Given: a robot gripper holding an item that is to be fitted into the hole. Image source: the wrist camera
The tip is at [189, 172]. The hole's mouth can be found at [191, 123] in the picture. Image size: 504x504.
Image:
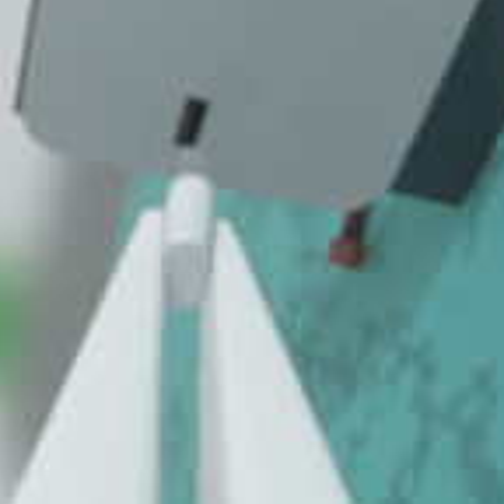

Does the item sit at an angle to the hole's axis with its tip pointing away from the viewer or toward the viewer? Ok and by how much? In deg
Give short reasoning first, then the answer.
Tip at [189, 172]
20 mm back along its center line: [184, 240]
If it were straight, that would be at [188, 241]
The difference has a component of 0.5 px toward the viewer
At about 4.28 px/mm, that's 0.5 / 4.28 = 0.1 mm
Its tail end leans asin(0.1 / 20) = 0° that way
So: 0°
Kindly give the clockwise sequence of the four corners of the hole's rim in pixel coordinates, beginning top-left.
[187, 96], [210, 101], [195, 149], [172, 145]
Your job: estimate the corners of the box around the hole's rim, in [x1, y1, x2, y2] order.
[172, 96, 210, 149]
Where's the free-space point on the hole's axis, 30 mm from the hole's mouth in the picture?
[190, 217]
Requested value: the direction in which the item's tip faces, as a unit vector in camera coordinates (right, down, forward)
[0.02, -0.64, 0.77]
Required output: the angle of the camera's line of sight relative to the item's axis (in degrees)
37
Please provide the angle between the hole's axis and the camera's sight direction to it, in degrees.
34
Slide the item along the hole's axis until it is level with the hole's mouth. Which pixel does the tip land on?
[190, 131]
